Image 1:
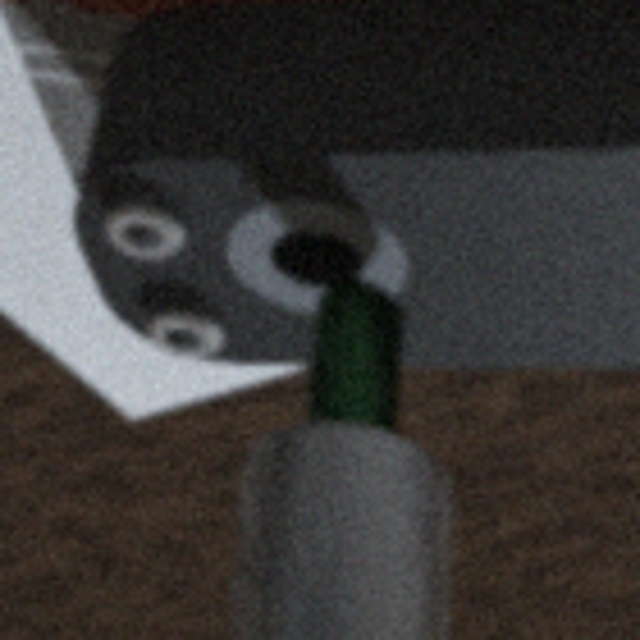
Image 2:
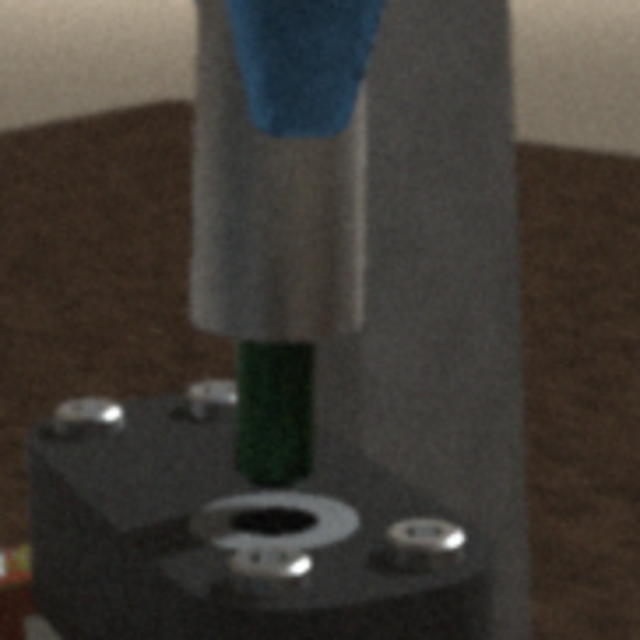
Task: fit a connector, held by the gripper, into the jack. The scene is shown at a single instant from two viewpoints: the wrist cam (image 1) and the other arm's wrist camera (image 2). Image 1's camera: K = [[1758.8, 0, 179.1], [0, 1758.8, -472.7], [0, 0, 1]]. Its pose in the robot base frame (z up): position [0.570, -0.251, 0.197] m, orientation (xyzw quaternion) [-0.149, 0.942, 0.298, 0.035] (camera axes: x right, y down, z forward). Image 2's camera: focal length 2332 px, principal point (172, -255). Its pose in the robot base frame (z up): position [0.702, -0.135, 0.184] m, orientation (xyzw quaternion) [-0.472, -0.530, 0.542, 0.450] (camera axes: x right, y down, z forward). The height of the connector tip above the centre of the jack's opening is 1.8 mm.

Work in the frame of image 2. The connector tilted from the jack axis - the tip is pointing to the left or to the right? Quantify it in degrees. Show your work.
Tip at (273, 480)
20 mm back along its center line: (278, 189)
If it were straight, that would be at (264, 189)
The difference has a component of 14.8 px to the right
At about 14.51 px/mm, that's 14.8 / 14.51 = 1.0 mm
Its rear end leans asin(1.0 / 20) = 3° that way, so its tip points to the left
Final answer: 3 degrees left
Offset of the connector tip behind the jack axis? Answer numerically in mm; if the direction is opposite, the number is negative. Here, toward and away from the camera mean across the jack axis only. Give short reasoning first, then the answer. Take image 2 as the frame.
Image 2: tip at (273, 480), jack at (274, 522)
Image 1: tip at (361, 296), jack at (317, 258)
Let g be the gap along the axis, d the offset away from image 2's camera, and s the offset to the right in image 2
s ≈ 0.1 mm
In image 2 it looks 2.7 mm out along the axis: 0.95 g + 0.32 d = 2.7
In image 1 it looks 3.0 mm across the axis (right is positive): 0.99 d - 0.13 s = 3.0
Solving: g = 1.8 mm, d = 3.0 mm
Final answer: 3.0
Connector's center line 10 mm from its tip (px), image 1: (349, 458)
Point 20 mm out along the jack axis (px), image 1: (283, 588)
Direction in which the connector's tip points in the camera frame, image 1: [0.15, -0.59, 0.79]
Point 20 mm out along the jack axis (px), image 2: (264, 225)
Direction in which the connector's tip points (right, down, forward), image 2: [-0.02, 1.00, 0.00]
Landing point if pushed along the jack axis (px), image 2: (274, 507)
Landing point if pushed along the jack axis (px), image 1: (363, 270)
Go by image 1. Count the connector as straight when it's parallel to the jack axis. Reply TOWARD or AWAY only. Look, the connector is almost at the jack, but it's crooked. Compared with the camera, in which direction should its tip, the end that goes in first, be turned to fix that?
AWAY
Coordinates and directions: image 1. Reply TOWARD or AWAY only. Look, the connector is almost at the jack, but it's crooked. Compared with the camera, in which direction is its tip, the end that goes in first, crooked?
TOWARD
